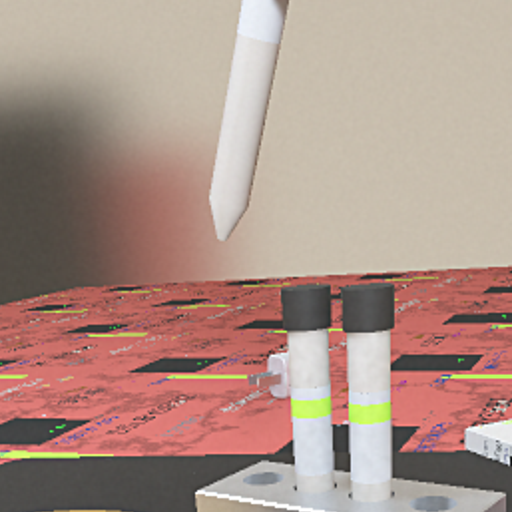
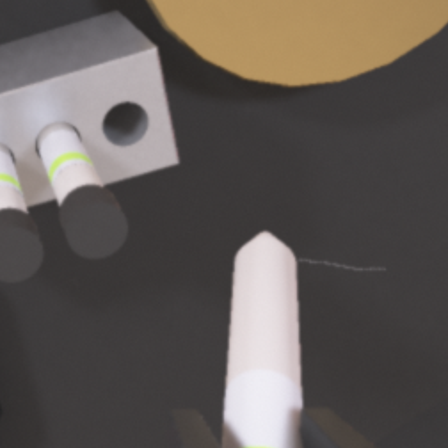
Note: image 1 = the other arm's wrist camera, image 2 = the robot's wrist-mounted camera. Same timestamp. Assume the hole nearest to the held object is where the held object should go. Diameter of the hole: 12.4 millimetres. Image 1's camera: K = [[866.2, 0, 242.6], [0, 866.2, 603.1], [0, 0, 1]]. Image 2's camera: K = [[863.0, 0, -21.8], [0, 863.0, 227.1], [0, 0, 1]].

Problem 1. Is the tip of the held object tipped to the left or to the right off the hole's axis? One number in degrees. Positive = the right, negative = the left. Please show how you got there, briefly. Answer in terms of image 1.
Tip at [222, 239]
50 mm back along its center line: [260, 29]
If it were straight, that would be at [203, 26]
The difference has a component of 55.9 px to the right
At about 4.02 px/mm, that's 55.9 / 4.02 = 13.9 mm
Its rear end leans asin(13.9 / 50) = 16° that way, so its tip points to the left
Answer: -16
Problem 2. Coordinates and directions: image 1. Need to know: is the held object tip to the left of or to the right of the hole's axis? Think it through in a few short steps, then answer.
Tip at [222, 239], hole at [263, 478]
Gap along the axis ≈ 66.4 mm
Pushed straight in, it lands at [241, 469]
Its miss has a component of 21.0 px to the left
Scale that way ≈ 3.28 px/mm
Offset = 21.0 / 3.28 = 6.4 mm
Answer: Left
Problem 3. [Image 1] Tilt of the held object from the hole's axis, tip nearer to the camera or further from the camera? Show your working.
If it were straight, the held object would be seen about 88° from end-on
It's seen about 75° from end-on
Its rear end leans 88 - 75 = 13° nearer to the camera, so its tip points further from the camera
Answer: Further
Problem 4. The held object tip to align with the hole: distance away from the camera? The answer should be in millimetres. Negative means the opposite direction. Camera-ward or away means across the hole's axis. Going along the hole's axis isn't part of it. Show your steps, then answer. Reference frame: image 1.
Image 1: tip at [222, 239], hole at [263, 478]
Image 2: tip at [265, 238], hole at [125, 124]
Let g be the gap along the axis, d the offset away from image 1's camera, and s the offset to the right in image 1
s ≈ -6.4 mm
In image 1 it looks 66.9 mm out along the axis: 0.96 g + 0.3 d = 66.9
In image 2 it looks 34.2 mm out along the axis: 0.39 g + 0.88 d + 0.28 s = 34.2
Solving: g = 66.1 mm, d = 11.6 mm
Answer: -11.6
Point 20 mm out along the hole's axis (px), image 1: [258, 412]
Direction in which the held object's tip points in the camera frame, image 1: [-0.20, 0.77, 0.61]
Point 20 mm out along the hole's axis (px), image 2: [143, 150]
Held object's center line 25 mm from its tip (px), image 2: [264, 310]
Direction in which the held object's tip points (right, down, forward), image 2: [0.28, -0.49, 0.82]
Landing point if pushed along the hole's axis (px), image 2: [174, 129]
